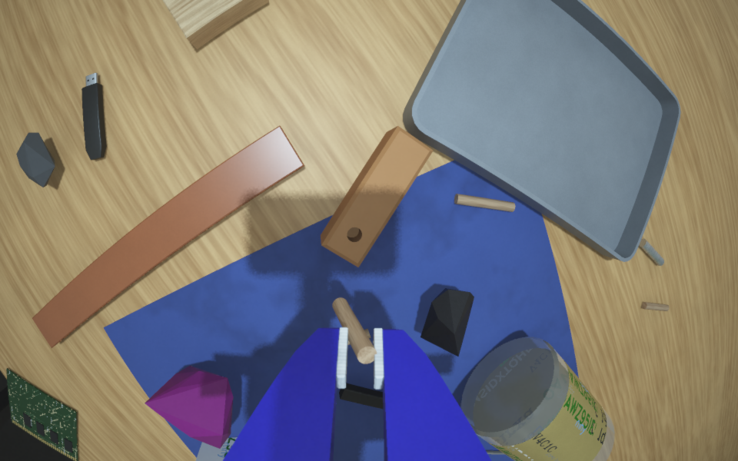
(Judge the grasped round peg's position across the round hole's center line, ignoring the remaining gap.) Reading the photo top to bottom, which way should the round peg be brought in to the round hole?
Toward the top
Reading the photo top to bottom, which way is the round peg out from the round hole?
Toward the bottom
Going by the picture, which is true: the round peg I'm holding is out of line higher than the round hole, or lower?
lower
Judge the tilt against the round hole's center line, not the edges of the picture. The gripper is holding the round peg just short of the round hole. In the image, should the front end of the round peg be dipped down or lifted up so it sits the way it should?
down
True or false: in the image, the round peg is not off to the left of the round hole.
False
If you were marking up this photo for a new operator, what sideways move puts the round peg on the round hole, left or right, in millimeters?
Right, 9 mm
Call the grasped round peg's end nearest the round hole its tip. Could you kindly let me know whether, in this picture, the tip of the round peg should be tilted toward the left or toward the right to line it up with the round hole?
The tip should be tilted toward the right.
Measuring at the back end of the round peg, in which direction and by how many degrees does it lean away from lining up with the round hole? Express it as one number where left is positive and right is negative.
-8°
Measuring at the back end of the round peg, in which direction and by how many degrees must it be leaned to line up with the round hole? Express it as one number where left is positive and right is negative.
+8°
